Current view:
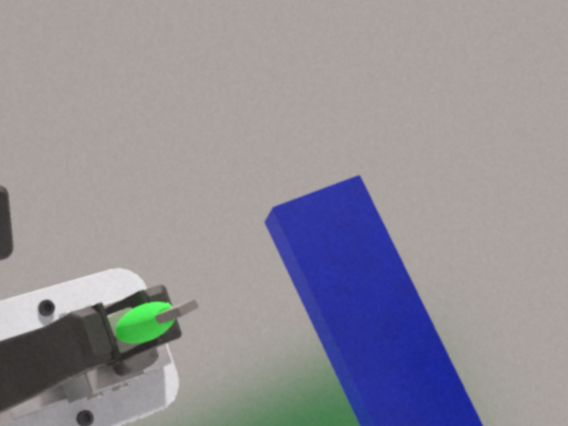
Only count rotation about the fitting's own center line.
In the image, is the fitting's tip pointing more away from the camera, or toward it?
Toward

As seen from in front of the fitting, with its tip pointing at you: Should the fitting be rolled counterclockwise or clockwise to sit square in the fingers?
Clockwise
